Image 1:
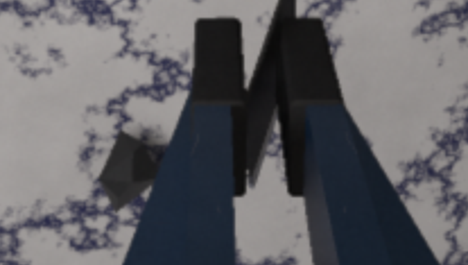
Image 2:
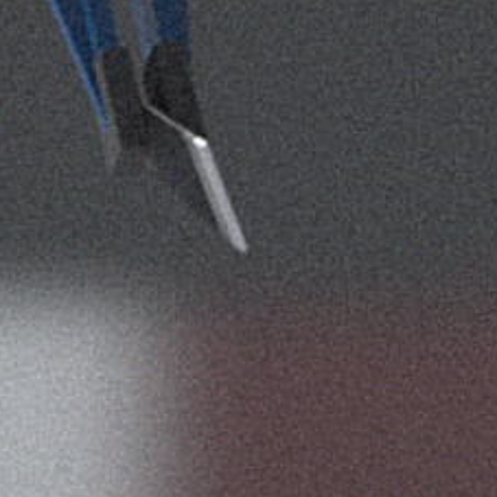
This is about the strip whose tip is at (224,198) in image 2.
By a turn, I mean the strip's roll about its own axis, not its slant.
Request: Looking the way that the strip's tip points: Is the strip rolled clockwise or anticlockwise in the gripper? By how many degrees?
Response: Clockwise, 20°
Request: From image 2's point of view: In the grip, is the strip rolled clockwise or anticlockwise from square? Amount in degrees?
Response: Anticlockwise, 20°
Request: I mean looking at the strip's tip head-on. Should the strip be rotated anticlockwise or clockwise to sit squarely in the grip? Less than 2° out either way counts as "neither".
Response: Clockwise
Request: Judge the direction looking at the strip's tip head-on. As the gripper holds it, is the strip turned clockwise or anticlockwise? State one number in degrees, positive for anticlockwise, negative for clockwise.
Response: 20
